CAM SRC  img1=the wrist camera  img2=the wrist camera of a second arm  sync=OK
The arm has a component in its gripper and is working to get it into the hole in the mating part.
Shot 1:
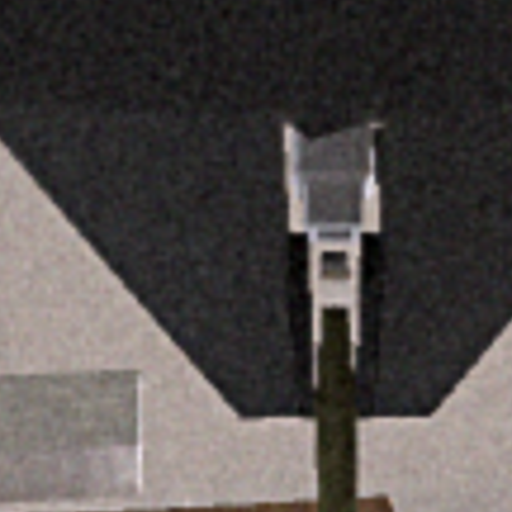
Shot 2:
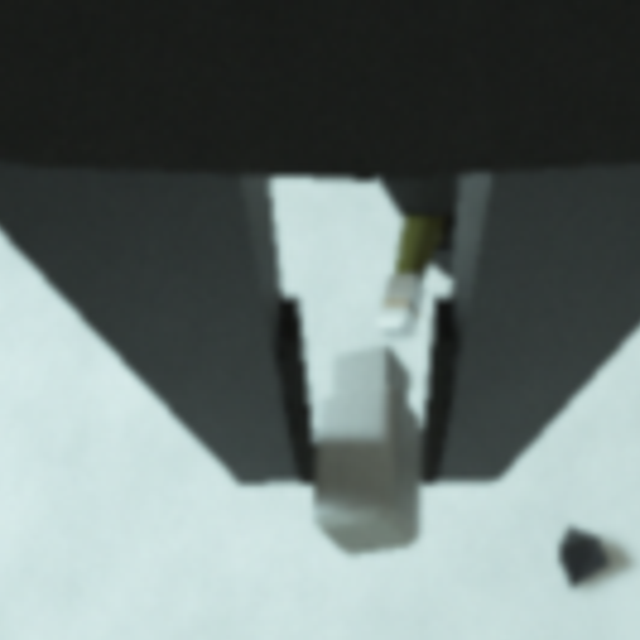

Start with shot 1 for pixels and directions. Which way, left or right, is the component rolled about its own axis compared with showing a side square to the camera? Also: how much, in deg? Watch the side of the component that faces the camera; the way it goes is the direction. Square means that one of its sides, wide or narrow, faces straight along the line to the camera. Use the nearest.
Can't tell exactly from this view: somewhere between 56° left and 19° right. A closer look or another angle would help.
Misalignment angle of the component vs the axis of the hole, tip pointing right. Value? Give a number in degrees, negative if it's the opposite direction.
0
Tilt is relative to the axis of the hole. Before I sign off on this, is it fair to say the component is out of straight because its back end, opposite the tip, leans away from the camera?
No
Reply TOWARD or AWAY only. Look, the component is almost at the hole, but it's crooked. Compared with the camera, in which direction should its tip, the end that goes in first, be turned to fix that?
TOWARD
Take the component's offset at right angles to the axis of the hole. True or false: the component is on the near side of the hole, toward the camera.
True
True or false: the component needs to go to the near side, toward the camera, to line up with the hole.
False
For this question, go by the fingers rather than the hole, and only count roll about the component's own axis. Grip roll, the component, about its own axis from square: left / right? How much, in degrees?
Can't tell exactly from this view: probably between 20° left and 20° right. A closer look or another angle would help.
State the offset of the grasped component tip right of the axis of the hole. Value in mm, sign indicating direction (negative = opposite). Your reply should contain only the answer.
0
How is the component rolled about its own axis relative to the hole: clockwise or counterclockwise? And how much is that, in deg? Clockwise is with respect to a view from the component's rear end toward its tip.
Hard to tell from this view: somewhere between 26° clockwise and 14° counterclockwise. I'd look again from closer, or from another side.
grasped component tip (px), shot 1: (334, 257)
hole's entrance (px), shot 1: (333, 234)
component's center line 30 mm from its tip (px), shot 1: (337, 478)
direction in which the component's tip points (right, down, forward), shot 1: [-0.03, -0.92, 0.39]
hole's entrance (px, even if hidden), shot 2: (372, 365)
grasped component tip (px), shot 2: (394, 334)
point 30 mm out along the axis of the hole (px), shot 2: (379, 184)
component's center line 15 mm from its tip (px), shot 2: (418, 238)
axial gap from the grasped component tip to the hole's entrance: 4 mm
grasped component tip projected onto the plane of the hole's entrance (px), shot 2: (394, 360)
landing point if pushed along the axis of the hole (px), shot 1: (334, 227)
